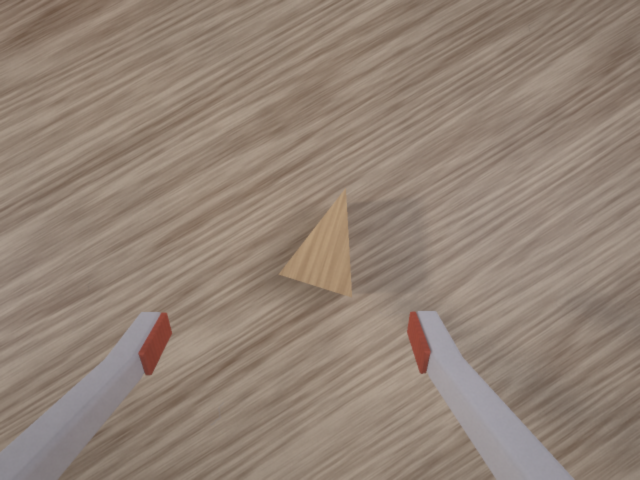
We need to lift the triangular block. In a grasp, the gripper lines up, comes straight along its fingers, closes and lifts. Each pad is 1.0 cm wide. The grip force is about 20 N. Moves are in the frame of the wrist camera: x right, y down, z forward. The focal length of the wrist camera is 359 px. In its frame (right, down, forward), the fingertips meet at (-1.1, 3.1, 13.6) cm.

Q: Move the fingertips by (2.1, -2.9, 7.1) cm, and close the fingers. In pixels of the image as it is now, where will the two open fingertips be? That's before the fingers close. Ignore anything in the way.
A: (258, 243) and (414, 243)

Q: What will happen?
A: It's held firmly, and lifts cleanly.

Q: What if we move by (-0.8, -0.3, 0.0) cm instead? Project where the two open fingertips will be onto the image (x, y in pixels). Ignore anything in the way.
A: (150, 315) and (388, 314)

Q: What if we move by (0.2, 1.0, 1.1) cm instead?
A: (186, 342) and (407, 341)

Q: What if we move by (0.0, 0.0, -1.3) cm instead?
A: (154, 331) and (417, 330)

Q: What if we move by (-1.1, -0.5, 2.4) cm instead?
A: (167, 299) and (370, 298)
